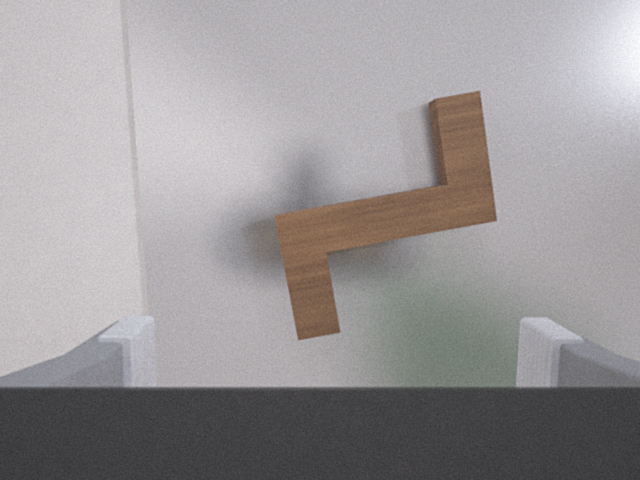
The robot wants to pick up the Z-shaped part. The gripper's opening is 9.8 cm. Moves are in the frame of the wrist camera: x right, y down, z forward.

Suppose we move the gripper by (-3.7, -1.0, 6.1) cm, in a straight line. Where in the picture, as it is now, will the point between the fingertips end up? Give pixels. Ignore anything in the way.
(238, 295)

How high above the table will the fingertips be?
2.3 cm

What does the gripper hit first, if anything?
Nothing

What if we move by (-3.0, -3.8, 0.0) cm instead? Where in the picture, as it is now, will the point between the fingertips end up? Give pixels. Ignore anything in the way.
(228, 216)

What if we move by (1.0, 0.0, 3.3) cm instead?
(364, 334)

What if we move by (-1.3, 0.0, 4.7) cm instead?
(297, 326)

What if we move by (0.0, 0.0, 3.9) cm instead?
(334, 331)
